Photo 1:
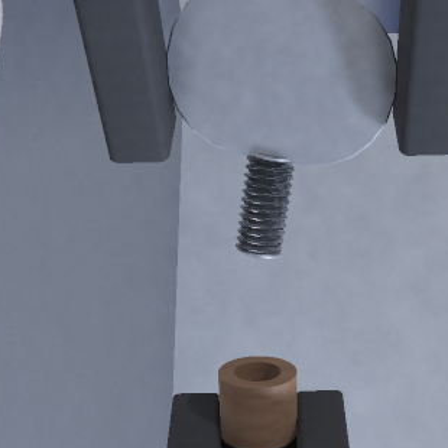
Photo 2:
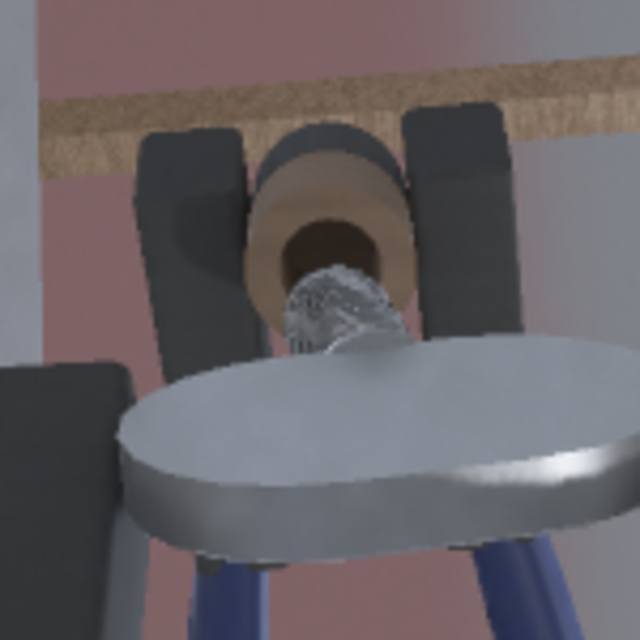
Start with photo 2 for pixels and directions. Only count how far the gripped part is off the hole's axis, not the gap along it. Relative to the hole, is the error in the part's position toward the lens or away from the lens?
Toward the lens
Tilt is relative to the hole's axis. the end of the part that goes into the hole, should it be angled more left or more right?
right
